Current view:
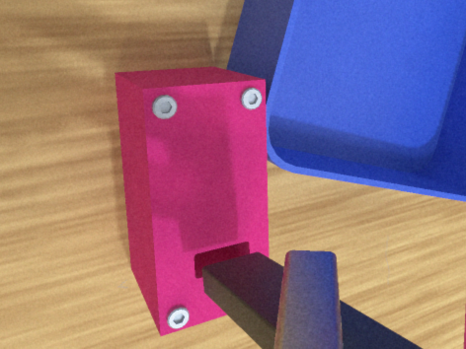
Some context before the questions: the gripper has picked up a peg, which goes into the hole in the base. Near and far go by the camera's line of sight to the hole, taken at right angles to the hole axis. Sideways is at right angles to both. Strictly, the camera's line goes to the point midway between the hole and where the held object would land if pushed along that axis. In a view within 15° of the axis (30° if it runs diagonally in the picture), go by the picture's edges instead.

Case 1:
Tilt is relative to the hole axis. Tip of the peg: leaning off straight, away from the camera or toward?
Away
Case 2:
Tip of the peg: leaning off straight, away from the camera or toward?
Away
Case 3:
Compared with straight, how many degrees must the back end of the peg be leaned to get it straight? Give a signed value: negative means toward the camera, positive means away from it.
+7°
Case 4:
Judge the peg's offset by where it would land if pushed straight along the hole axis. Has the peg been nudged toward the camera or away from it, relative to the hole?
Toward it
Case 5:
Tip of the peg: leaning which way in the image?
Left
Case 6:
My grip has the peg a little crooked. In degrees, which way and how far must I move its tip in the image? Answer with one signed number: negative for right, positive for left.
-6°
